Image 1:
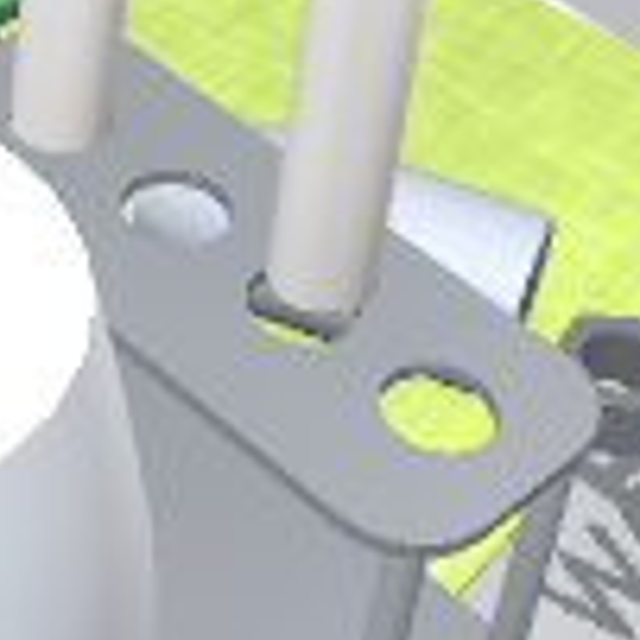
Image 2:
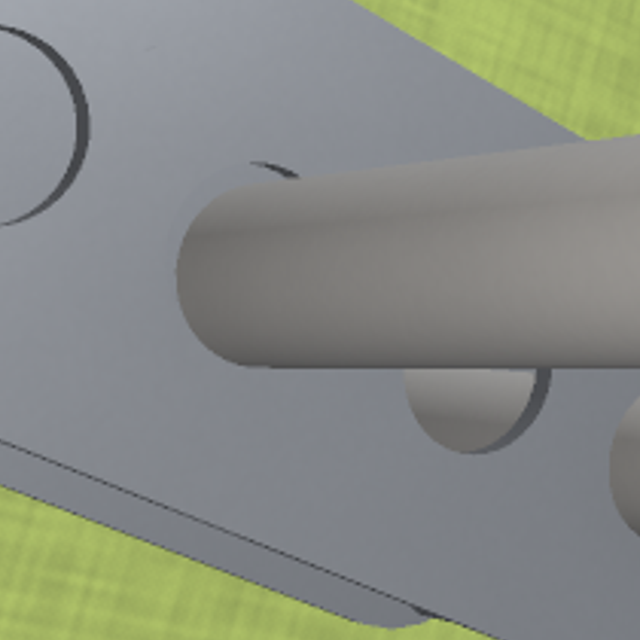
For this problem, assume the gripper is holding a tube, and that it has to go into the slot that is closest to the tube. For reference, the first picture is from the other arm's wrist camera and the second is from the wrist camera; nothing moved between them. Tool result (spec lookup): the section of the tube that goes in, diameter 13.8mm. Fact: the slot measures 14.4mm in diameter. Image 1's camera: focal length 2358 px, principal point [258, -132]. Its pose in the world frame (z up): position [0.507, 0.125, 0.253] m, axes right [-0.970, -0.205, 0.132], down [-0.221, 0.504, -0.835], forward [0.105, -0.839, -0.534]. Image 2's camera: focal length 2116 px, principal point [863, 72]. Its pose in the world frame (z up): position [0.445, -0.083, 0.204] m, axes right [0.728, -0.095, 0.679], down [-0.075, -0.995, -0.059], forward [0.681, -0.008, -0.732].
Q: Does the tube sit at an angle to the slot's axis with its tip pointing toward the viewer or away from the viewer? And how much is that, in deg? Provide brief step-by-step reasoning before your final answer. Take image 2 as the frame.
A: Tip at [256, 275]
30 mm back along its center line: [481, 261]
If it were straight, that would be at [473, 280]
The difference has a component of 7.5 px away from the viewer
At about 13.21 px/mm, that's 7.5 / 13.21 = 0.6 mm
Its back end leans asin(0.6 / 30) = 1° that way, so its tip points toward the viewer
Answer: Toward, 1°
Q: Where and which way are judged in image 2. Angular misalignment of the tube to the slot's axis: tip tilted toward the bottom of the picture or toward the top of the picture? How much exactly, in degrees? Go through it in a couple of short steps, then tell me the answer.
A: Tip at [256, 275]
30 mm back along its center line: [481, 261]
If it were straight, that would be at [473, 280]
The difference has a component of 19.7 px toward the top of the picture
At about 15.48 px/mm, that's 19.7 / 15.48 = 1.3 mm
Its back end leans asin(1.3 / 30) = 2° that way, so its tip points toward the bottom of the picture
Answer: Down, 2°
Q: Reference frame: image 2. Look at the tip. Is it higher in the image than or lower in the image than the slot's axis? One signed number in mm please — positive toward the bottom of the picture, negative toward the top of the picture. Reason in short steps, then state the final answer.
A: Tip at [256, 275], slot at [254, 255]
Gap along the axis ≈ 3.1 mm
Pushed straight in, it lands at [237, 275]
Its miss has a component of 19.4 px toward the bottom of the picture
Scale that way ≈ 13.14 px/mm
Offset = 19.4 / 13.14 = 1.5 mm
Answer: 1.5
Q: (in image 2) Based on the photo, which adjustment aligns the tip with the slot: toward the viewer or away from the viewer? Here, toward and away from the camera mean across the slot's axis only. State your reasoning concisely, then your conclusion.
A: Image 2: tip at [256, 275], slot at [254, 255]
Image 1: tip at [320, 280], slot at [302, 302]
Let g be the gap along the axis, d the offset away from image 2's camera, and s the offset downward in image 2
s ≈ 1.5 mm
In image 2 it looks 0.1 mm out along the axis: 0.45 g + 0.89 d - 0.01 s = 0.1
In image 1 it looks 3.1 mm out along the axis: 0.74 g + 0.14 d + 0.66 s = 3.1
Solving: g = 3.1 mm, d = -1.5 mm
Answer: Away
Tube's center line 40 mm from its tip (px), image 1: [361, 27]
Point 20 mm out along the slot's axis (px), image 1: [326, 179]
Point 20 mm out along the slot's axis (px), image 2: [388, 257]
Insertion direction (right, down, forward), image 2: [-0.68, 0.06, 0.73]
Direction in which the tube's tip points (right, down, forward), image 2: [-0.69, 0.10, 0.71]
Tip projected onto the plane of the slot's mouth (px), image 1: [317, 299]
